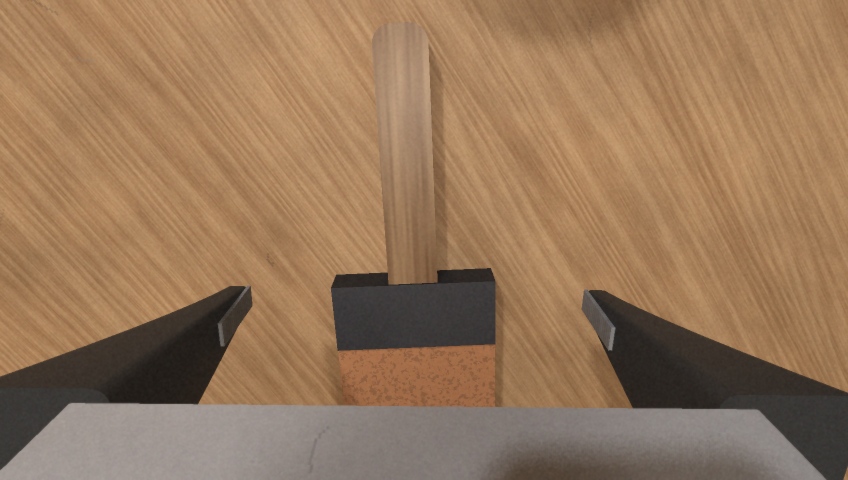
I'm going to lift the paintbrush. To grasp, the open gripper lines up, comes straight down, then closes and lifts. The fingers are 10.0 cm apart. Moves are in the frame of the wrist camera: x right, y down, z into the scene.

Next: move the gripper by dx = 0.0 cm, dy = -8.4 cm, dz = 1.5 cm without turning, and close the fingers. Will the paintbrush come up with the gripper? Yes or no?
Yes

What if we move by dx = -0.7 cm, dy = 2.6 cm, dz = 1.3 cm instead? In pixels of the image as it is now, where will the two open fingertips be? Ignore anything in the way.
(243, 371) and (549, 374)
